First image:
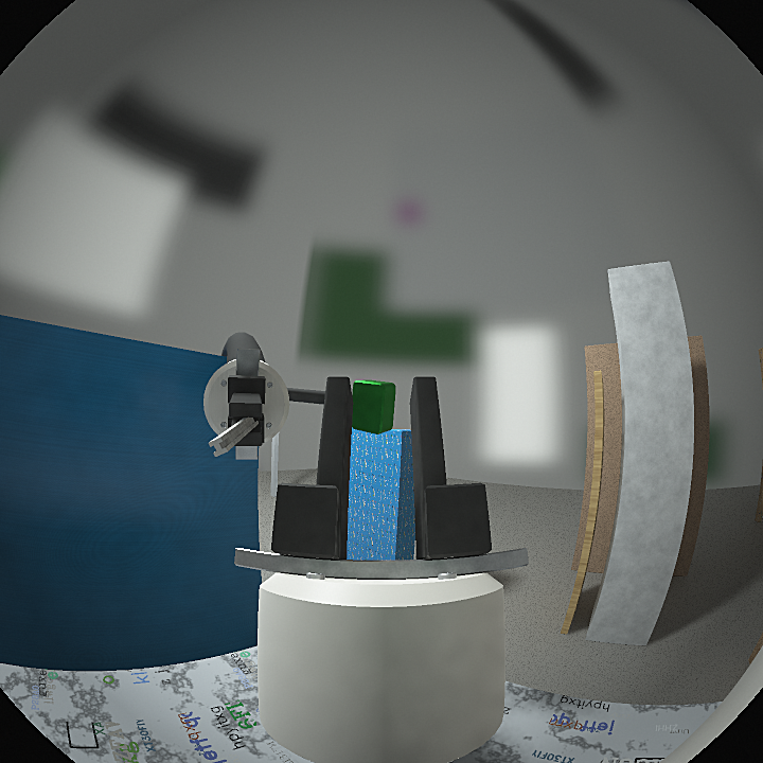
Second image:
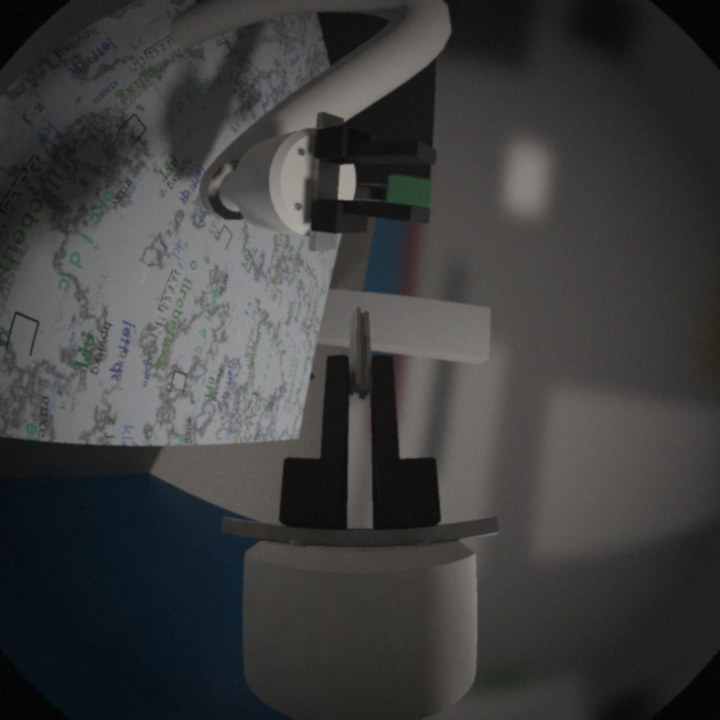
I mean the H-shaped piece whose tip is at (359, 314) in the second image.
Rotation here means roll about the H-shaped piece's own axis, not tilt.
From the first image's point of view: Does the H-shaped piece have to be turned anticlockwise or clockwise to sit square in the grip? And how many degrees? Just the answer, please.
clockwise, 28°
